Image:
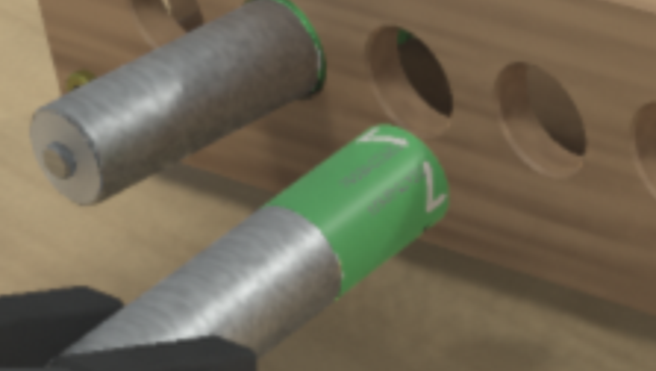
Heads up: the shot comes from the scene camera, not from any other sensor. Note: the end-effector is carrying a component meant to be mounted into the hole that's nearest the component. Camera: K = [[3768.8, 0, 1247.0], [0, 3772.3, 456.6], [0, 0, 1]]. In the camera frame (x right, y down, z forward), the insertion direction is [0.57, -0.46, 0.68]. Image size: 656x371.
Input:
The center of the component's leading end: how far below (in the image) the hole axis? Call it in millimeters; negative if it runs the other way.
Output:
-1.8

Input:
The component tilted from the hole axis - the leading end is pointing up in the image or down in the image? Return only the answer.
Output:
Up

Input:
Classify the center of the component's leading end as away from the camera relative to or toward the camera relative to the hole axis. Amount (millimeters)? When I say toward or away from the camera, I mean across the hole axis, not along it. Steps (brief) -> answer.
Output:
Leading end at [405, 173], hole at [539, 120]
Gap along the axis ≈ 14.6 mm
Pushed straight in, it lands at [515, 111]
Its miss has a component of 16.1 px away from the camera
Scale that way ≈ 6.38 px/mm
Offset = 16.1 / 6.38 = 2.5 mm
So: Away, 2.5 mm

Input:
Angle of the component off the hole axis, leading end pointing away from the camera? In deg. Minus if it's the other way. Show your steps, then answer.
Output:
Leading end at [405, 173]
30 mm back along its center line: [193, 333]
If it were straight, that would be at [158, 313]
The difference has a component of 17.0 px toward the camera
At about 6.09 px/mm, that's 17.0 / 6.09 = 2.8 mm
Its tail end leans asin(2.8 / 30) = 5° that way, so its leading end points away from the camera
So: 5

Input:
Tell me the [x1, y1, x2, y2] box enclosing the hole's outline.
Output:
[496, 66, 583, 174]

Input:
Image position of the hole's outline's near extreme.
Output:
[571, 102]

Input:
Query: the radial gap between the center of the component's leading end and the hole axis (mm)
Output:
3.1 mm
